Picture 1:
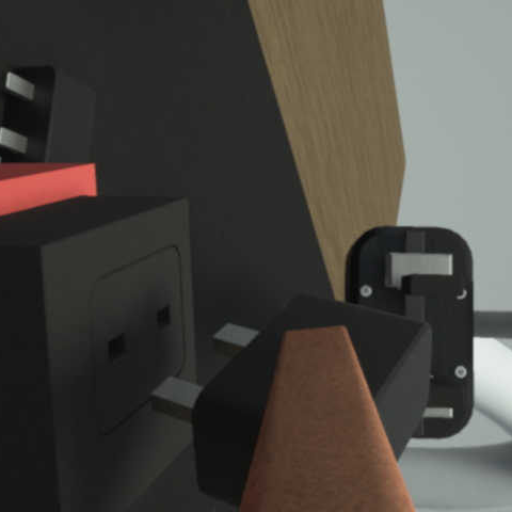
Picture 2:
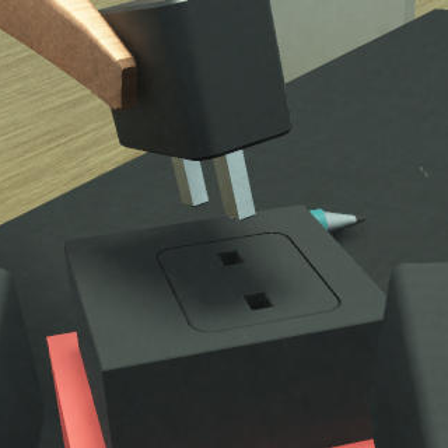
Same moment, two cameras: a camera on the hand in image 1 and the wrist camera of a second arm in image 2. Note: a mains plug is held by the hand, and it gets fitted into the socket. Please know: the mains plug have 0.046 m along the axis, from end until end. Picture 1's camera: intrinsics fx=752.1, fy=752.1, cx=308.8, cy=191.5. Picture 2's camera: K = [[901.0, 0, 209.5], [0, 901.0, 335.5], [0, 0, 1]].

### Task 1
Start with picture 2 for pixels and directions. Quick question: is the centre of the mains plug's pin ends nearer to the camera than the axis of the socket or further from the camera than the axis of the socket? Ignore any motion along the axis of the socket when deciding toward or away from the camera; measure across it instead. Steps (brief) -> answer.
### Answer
Picture 2: tip at [217, 210], socket at [243, 277]
Picture 1: tip at [191, 363], socket at [142, 332]
Let g be the gap along the axis, d the offset away from picture 2's camera, and s the offset to the right in picture 2
s ≈ -5.4 mm
In picture 2 it looks 15.4 mm out along the axis: 0.88 g + 0.47 d + 0.01 s = 15.4
In picture 1 it looks 10.8 mm out along the axis: 0.89 g - 0.46 d - 0.04 s = 10.8
Solving: g = 14.7 mm, d = 5.4 mm
Answer: Further
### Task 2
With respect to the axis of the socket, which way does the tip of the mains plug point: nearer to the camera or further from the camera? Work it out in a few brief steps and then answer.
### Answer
If it were straight, the mains plug would be seen about 66° from end-on
It's seen about 75° from end-on
Its rear end leans 75 - 66 = 9° further from the camera, so its tip points nearer to the camera
Answer: Nearer
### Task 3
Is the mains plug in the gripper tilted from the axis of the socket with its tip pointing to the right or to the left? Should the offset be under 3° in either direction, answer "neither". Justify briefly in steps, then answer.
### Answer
Tip at [217, 210]
30 mm back along its center line: [187, 75]
If it were straight, that would be at [211, 76]
The difference has a component of 24.4 px to the left
At about 4.75 px/mm, that's 24.4 / 4.75 = 5.1 mm
Its rear end leans asin(5.1 / 30) = 10° that way, so its tip points to the right
Answer: Right
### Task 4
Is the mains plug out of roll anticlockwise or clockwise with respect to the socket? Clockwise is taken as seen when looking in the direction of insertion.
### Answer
Anticlockwise
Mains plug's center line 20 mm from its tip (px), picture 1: [271, 388]
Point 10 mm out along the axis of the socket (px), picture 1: [183, 334]
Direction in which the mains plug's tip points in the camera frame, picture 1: [-0.89, -0.16, 0.43]
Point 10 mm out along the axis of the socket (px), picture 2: [242, 237]
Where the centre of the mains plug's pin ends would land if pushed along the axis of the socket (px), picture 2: [219, 268]
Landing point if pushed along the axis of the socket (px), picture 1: [129, 358]
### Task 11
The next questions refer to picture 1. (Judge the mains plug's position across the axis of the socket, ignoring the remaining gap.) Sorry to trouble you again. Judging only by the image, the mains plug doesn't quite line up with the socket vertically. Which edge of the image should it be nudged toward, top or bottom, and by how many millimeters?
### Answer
Top, 5.9 mm
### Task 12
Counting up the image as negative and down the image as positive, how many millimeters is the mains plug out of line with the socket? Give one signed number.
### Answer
+5.9 mm
